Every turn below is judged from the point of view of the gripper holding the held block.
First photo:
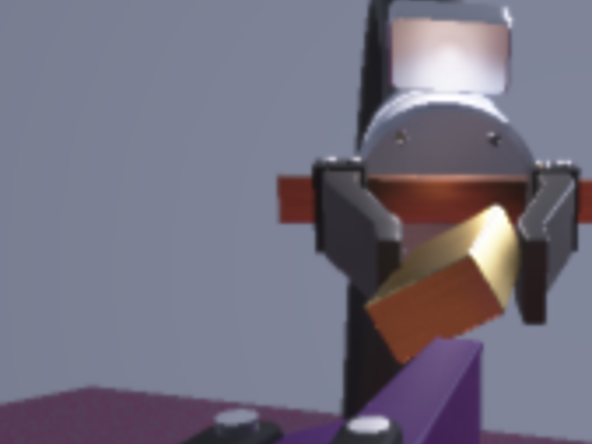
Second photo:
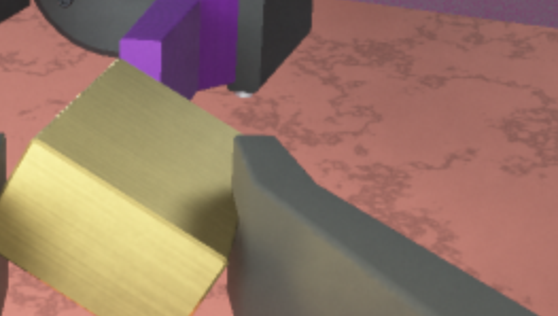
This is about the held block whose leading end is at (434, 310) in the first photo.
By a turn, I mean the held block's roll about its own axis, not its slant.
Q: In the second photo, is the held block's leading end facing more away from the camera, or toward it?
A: away

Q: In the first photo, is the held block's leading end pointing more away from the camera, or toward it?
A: toward

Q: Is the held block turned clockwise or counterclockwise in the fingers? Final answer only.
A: clockwise
